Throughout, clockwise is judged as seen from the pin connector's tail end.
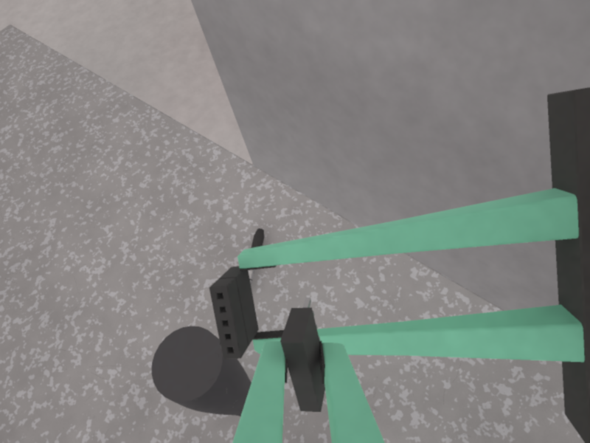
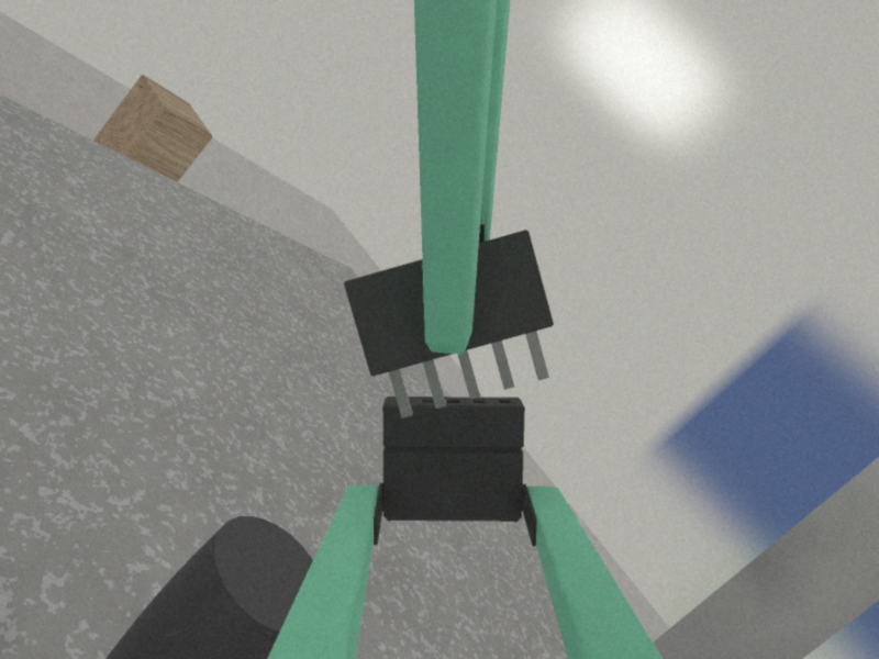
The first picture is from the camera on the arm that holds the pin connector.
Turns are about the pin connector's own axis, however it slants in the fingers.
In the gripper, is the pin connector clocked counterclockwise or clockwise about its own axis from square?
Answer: counterclockwise
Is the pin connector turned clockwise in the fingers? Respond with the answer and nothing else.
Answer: no
